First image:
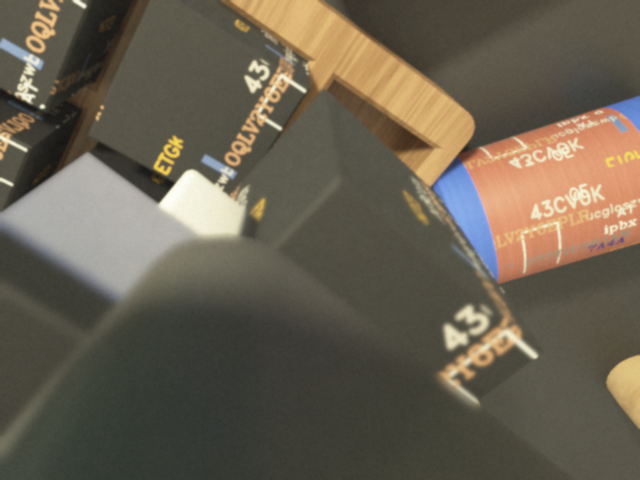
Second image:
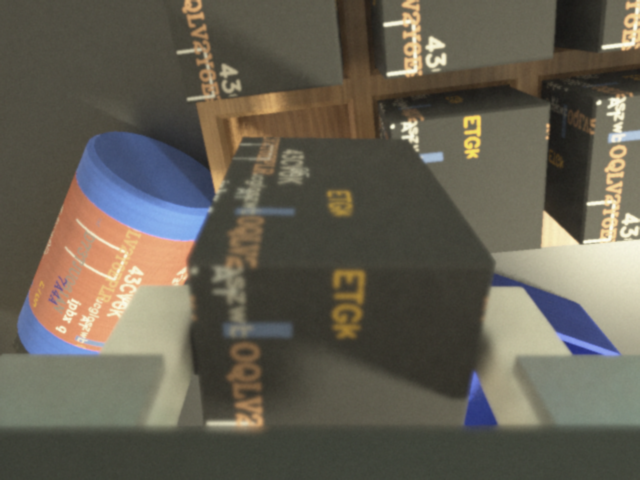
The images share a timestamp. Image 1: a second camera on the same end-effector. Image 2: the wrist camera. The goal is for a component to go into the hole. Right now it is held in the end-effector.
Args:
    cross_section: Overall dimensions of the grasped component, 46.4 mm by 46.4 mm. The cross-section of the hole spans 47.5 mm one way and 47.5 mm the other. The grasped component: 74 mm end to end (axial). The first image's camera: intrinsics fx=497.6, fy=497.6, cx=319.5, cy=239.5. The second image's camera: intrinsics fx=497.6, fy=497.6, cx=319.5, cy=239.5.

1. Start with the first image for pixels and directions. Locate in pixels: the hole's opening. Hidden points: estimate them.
(350,167)
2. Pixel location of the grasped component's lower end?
(329,200)
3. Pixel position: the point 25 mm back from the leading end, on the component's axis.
(333,237)
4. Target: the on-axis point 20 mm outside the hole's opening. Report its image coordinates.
(355,188)
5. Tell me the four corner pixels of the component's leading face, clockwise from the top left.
(324,91), (435,195), (333,291), (223,206)
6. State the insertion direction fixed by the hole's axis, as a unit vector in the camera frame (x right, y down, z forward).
[-0.05, -0.50, 0.87]
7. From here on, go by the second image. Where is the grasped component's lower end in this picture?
(323,213)
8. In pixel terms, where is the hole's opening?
(293,174)
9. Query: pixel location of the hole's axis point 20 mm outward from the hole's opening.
(287,190)
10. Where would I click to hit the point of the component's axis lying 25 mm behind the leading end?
(326,251)
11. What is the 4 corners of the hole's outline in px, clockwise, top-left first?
(221,119), (347,104), (359,224), (244,235)
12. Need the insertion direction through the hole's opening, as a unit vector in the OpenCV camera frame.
[0.04, -0.41, 0.91]
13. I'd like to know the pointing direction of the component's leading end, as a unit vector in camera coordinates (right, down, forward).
[-0.02, -0.44, 0.90]
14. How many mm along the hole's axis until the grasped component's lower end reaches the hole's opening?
45.9 mm
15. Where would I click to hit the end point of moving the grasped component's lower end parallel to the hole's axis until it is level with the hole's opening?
(328,170)
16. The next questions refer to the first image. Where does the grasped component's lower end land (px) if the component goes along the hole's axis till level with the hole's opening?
(321,148)
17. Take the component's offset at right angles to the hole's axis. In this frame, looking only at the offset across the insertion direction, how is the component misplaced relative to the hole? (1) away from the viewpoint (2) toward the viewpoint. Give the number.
2
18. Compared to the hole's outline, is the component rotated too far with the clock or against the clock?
with
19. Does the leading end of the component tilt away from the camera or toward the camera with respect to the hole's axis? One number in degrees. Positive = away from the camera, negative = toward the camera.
+4
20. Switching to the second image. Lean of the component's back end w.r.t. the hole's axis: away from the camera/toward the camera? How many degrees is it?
1° away
